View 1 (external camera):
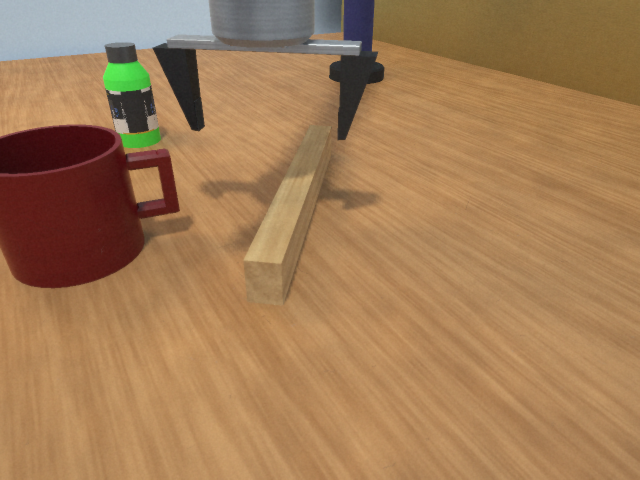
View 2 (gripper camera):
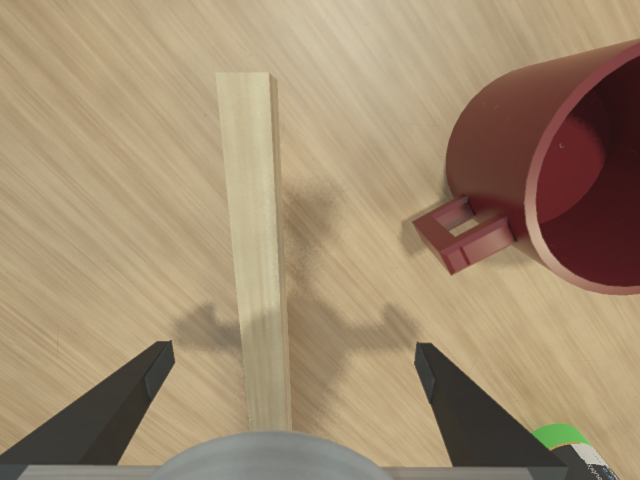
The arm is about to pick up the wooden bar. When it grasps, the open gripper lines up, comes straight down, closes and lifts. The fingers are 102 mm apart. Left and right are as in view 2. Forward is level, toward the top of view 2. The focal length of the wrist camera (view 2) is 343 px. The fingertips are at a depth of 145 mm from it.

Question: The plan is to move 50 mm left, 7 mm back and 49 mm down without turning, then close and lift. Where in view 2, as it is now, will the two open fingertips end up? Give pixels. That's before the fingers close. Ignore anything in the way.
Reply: (122, 306) and (303, 307)

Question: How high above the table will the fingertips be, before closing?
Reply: 17 mm

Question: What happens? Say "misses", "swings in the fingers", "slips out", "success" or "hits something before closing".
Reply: success
